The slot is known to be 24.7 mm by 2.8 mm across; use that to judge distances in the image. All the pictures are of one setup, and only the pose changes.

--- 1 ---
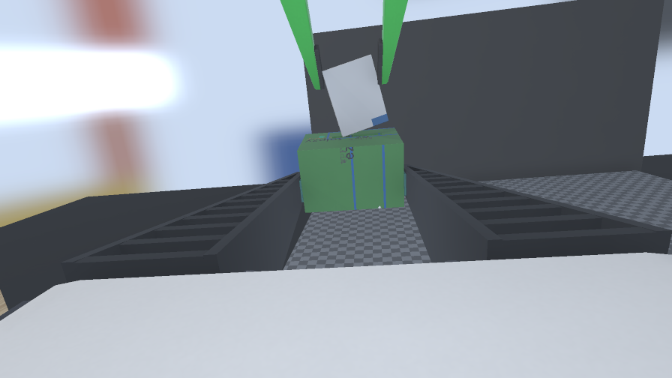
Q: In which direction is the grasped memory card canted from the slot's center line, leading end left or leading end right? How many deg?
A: 13° right
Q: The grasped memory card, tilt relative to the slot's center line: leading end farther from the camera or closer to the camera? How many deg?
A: 0°
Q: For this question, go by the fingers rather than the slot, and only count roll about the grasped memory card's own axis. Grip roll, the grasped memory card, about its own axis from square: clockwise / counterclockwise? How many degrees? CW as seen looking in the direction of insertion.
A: 12° counterclockwise
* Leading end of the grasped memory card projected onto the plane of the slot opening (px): (365, 134)

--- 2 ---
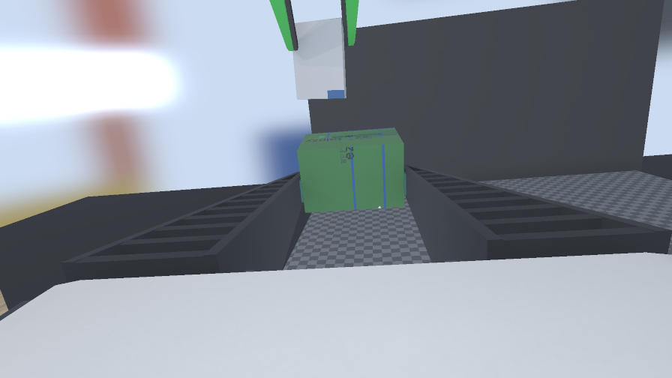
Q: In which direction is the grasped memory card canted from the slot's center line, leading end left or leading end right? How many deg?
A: 2° left
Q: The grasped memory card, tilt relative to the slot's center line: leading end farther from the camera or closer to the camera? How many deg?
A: 2° closer
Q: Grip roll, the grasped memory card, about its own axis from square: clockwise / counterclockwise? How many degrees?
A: 21° clockwise
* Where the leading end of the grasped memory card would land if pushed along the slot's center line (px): (325, 141)

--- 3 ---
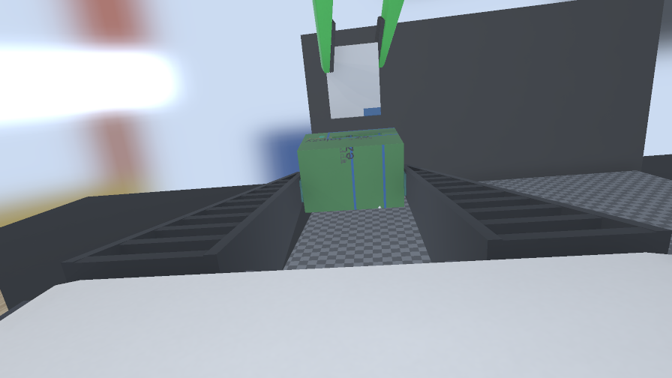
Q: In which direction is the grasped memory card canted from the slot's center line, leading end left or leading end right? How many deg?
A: 1° right
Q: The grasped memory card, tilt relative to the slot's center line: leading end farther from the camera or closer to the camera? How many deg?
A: 1° farther
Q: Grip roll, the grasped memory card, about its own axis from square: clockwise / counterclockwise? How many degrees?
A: 21° clockwise
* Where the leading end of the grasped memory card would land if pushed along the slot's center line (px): (357, 135)

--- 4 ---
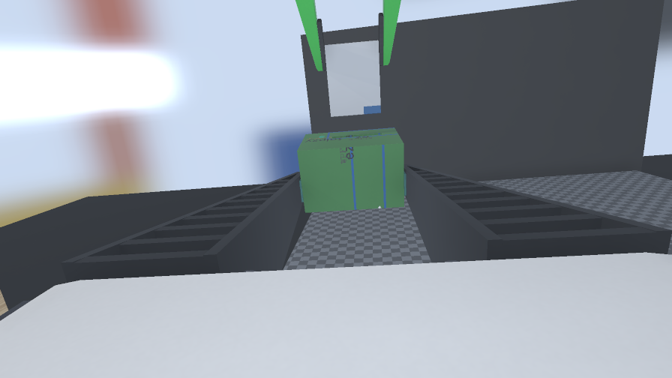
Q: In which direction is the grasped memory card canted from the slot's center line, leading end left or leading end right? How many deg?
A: 0°
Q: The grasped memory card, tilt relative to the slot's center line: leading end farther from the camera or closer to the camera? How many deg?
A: 0°
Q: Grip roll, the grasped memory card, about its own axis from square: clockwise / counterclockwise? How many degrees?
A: 0°
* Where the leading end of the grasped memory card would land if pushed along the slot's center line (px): (357, 135)

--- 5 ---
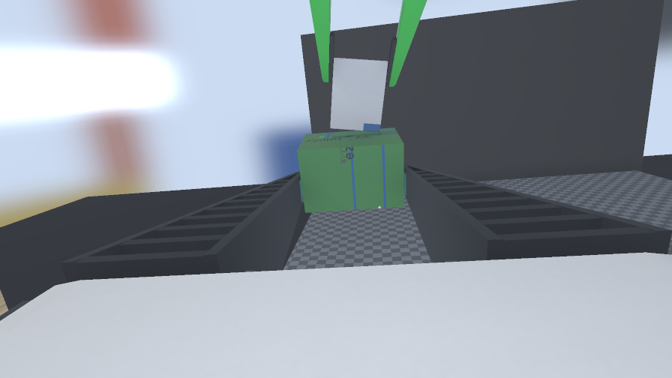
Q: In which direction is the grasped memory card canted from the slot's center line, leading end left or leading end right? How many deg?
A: 8° left
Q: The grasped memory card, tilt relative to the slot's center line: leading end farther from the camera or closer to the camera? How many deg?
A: 3° farther
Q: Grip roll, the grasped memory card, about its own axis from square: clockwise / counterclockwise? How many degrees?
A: 0°
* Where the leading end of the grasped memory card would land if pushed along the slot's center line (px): (355, 136)

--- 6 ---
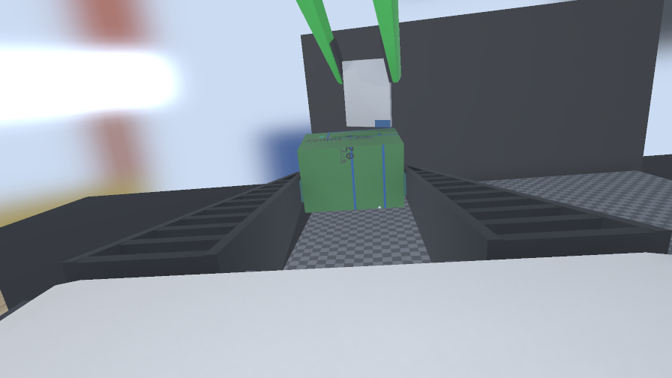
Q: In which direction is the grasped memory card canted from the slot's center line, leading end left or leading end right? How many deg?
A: 0°
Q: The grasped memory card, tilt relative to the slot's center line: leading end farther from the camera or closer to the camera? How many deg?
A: 0°
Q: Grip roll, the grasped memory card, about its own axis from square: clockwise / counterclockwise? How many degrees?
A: 6° counterclockwise
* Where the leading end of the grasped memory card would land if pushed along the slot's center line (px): (368, 131)
